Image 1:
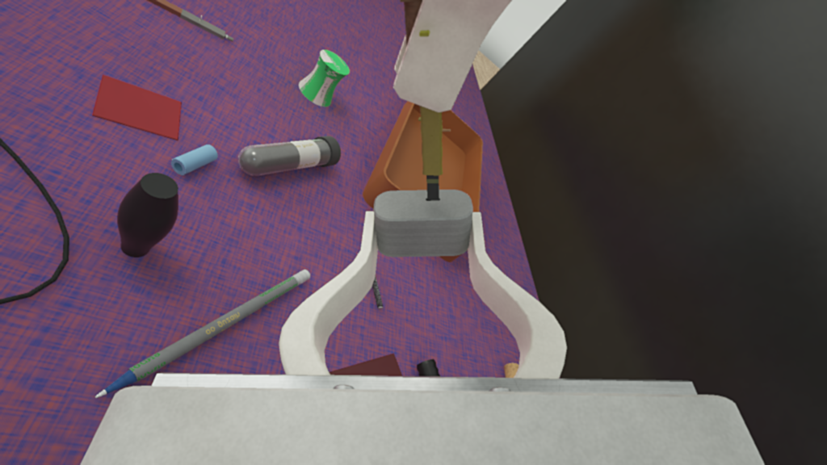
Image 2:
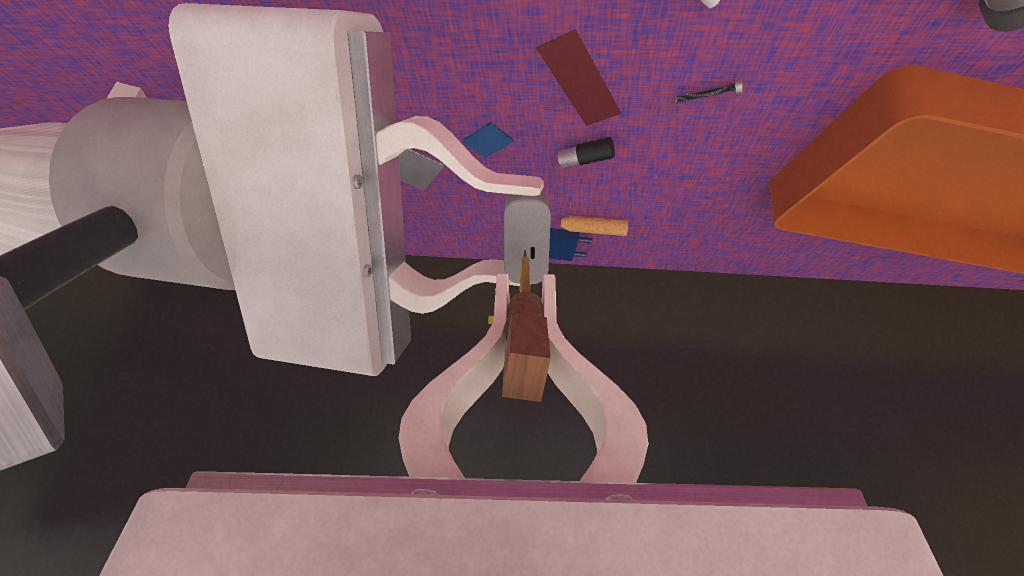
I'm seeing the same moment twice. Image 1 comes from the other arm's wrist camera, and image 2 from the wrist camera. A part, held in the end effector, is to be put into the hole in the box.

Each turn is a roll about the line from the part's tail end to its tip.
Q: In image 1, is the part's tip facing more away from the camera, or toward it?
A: away
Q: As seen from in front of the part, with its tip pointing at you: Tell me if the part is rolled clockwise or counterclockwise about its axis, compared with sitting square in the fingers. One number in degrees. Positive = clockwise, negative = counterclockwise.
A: -8
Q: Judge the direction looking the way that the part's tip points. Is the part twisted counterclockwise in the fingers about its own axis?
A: no
